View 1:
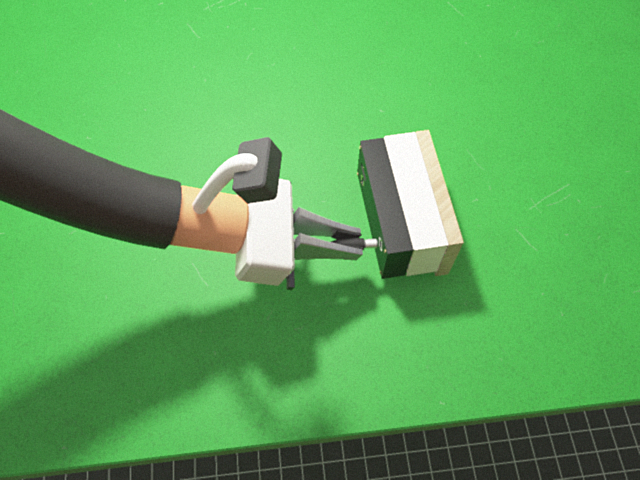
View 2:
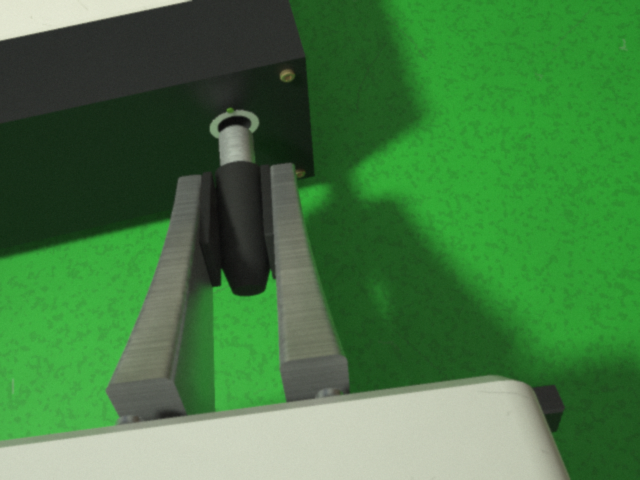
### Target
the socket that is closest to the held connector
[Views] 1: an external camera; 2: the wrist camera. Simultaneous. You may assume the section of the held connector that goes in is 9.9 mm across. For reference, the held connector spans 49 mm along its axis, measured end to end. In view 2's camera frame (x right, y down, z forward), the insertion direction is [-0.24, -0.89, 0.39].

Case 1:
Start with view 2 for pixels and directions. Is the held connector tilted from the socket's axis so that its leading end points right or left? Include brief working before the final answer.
Leading end at x=235, y=132
30 mm back along its center line: x=243, y=224
If it were straight, that would be at x=255, y=222
The difference has a component of 12.7 px left
At about 3.68 px/mm, that's 12.7 / 3.68 = 3.5 mm
Its rear end leans asin(3.5 / 30) = 7° that way, so its leading end points right
Answer: right

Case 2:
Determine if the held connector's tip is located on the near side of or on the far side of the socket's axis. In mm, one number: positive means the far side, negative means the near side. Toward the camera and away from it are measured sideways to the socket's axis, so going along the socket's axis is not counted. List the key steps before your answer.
View 2: leading end at x=235, y=132, socket at x=234, y=125
View 1: leading end at x=377, y=243, socket at x=380, y=244
Let g be the gap along the axis, d the offset away from view 2's camera, and s the offset to the right in view 2
s ≈ -0.1 mm
In view 2 it looks 1.8 mm out along the axis: 0.82 g + 0.57 d = 1.8
In view 1 it looks 3.4 mm out along the axis: 0.98 g + 0.16 d - 0.07 s = 3.4
Solving: g = 3.9 mm, d = -2.4 mm
Answer: -2.4
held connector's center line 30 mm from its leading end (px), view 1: x=348, y=244
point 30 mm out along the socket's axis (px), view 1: x=352, y=248
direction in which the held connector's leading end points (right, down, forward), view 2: [-0.13, -0.91, 0.40]
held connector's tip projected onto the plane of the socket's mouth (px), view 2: x=232, y=121
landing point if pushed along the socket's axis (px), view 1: x=380, y=243

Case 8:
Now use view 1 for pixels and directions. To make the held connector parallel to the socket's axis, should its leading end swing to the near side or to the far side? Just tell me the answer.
far side

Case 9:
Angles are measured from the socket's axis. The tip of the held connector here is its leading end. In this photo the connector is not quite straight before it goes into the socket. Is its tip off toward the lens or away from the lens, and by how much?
Toward the lens, 2°
